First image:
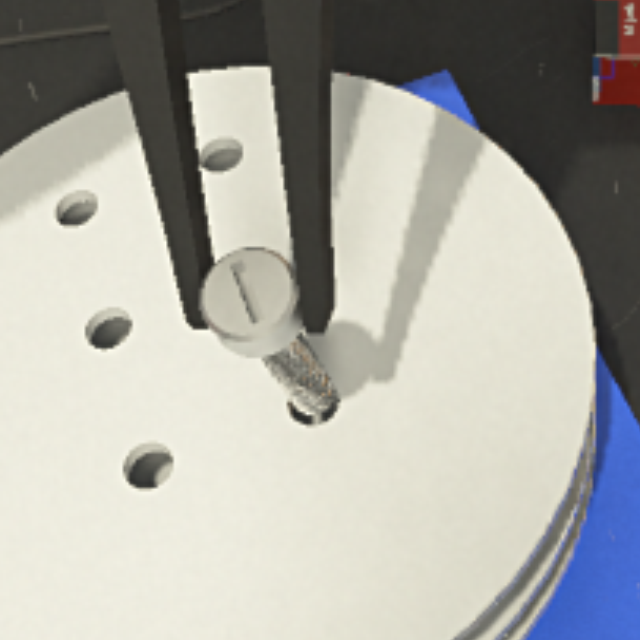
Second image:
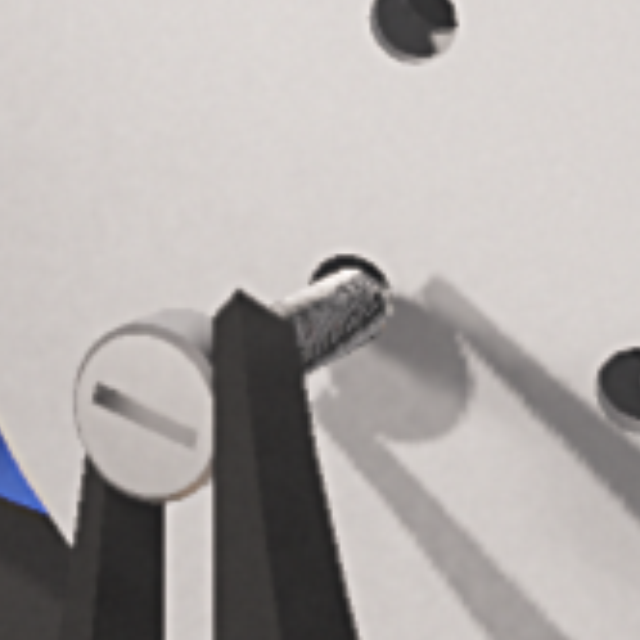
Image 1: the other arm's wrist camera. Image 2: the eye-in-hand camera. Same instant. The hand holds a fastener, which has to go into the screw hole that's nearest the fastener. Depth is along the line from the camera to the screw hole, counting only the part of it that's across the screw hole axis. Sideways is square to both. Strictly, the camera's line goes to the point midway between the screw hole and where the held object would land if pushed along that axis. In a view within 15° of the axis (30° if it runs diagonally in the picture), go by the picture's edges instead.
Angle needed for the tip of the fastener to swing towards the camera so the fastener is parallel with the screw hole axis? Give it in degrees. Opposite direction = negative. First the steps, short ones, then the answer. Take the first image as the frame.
If it were straight, the fastener would be seen about 33° from end-on
It's seen about 23° from end-on
Its back end leans 33 - 23 = 10° nearer to the camera, so its tip points further from the camera
Answer: 10
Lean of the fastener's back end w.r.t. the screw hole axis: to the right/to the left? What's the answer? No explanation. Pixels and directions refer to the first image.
Left
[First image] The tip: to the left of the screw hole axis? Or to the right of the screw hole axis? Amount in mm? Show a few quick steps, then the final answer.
Tip at [313, 394], screw hole at [313, 402]
Gap along the axis ≈ 0.9 mm
Pushed straight in, it lands at [314, 397]
Its miss has a component of 2.5 px to the right
Scale that way ≈ 5.58 px/mm
Offset = 2.5 / 5.58 = 0.4 mm
Answer: Right, 0.4 mm
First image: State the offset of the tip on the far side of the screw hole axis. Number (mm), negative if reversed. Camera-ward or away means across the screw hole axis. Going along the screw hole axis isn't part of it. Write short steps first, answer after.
The first image: tip at [313, 394], screw hole at [313, 402]
The second image: tip at [356, 305], screw hole at [350, 296]
Let g be the gap along the axis, d the offset away from the first image's camera, and s the offset to the right in the first image
s ≈ 0.4 mm
In the first image it looks 1.3 mm out along the axis: 0.53 g + 0.85 d = 1.3
In the second image it looks 0.5 mm out along the axis: 0.43 g - 0.28 d + 0.86 s = 0.5
Solving: g = 1.0 mm, d = 0.9 mm
Answer: 0.9
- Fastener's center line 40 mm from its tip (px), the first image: [257, 308]
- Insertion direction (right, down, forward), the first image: [-0.01, 0.56, 0.83]
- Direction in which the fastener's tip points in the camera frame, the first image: [0.01, 0.38, 0.93]
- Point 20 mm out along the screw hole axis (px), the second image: [300, 367]
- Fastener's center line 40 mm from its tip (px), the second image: [181, 396]
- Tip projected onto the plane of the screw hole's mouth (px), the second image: [358, 302]
